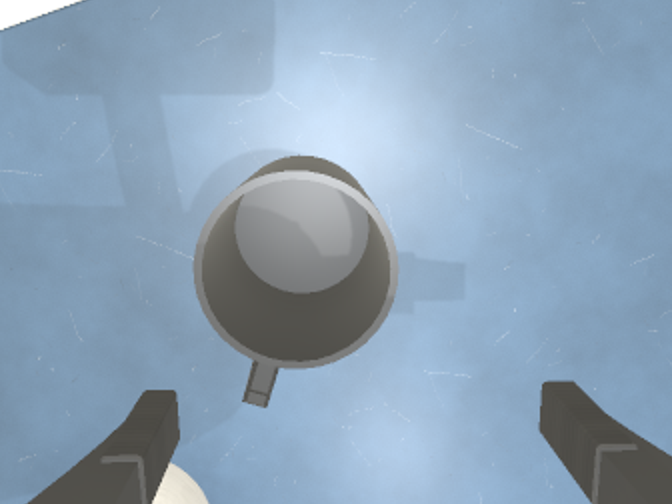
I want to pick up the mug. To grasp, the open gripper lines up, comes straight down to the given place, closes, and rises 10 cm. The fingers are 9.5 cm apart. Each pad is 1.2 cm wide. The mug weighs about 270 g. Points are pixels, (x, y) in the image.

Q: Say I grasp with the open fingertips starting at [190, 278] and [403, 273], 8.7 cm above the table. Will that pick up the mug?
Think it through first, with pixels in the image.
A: Way in: clear.
The fingers overlap it by 1.4 cm from their tips.
Width at the pads: 8.4 cm
Once gripped, the pads press on it head-on.
Weight: about 270 g
Center of mass: [296, 254], 0.2 cm horizontally from the middle of where it's gripped
The pads can hold that.
Answer: Yes.
